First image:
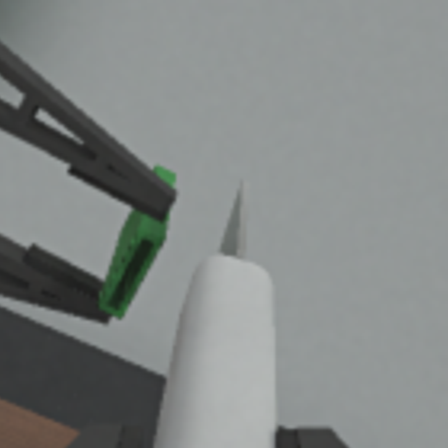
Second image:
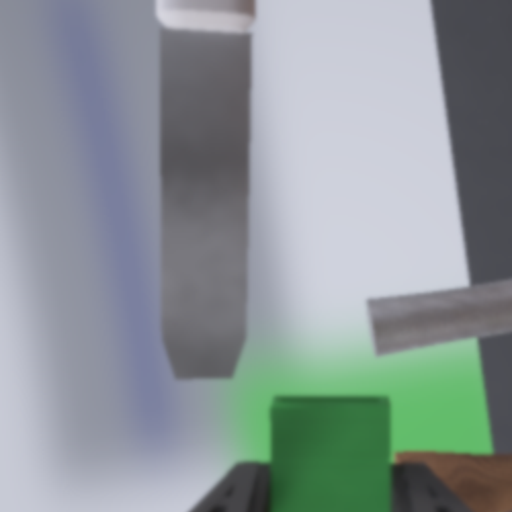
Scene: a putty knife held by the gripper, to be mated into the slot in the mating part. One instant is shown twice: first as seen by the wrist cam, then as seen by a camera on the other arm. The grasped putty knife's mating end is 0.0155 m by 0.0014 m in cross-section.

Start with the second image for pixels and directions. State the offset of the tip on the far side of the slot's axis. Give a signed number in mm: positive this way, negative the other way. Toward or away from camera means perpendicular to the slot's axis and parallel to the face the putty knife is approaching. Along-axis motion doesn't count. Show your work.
The second image: tip at [203, 378], slot at [330, 399]
The first image: tip at [234, 206], slot at [130, 274]
Let g be the gap along the axis, d the offset away from the second image's camera, and s the offset to the right in the second image
s ≈ -22.4 mm
In the second image it looks 3.9 mm out along the axis: 0.96 g + 0.29 d + 0.03 s = 3.9
In the first image it looks 17.7 mm across the axis (right is positive): 0.99 d - 0.15 s = 17.7
Solving: g = 0.4 mm, d = 14.5 mm
Answer: +14.5

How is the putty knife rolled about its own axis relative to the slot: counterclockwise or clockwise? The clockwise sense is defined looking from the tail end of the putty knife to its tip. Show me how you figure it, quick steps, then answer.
Across its tip, its midline runs from [175, 379] to [232, 378]
Matched to the slot, that would run from [175, 377] to [232, 379]
So it's rolled about 11° counterclockwise
Answer: counterclockwise

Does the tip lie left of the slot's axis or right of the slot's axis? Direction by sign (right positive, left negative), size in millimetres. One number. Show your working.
Tip at [203, 378], slot at [330, 399]
Gap along the axis ≈ 0.4 mm
Pushed straight in, it lands at [204, 380]
Its miss has a component of 125.6 px left
Scale that way ≈ 5.6 px/mm
Offset = 125.6 / 5.6 = 22.4 mm
Answer: -22.4

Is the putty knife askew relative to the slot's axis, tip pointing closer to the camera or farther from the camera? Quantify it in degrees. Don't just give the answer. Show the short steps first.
If it were straight, the putty knife would be seen about 75° from end-on
It's seen about 74° from end-on
Its tail end leans 75 - 74 = 1° closer to the camera, so its tip points farther from the camera
Answer: 1° farther

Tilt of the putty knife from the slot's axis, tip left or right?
left

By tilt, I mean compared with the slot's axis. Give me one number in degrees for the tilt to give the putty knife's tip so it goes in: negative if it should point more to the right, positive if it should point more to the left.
-3°
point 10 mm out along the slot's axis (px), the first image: [127, 287]
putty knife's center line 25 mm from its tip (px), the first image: [231, 239]
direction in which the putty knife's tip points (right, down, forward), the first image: [0.05, -0.28, 0.96]
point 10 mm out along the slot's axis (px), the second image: [330, 342]
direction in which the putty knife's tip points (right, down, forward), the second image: [-0.04, 0.97, 0.23]
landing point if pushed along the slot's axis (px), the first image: [234, 206]

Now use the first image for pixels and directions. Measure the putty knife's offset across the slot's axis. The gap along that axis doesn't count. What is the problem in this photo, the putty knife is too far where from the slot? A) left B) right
B

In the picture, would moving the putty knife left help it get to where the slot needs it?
Yes
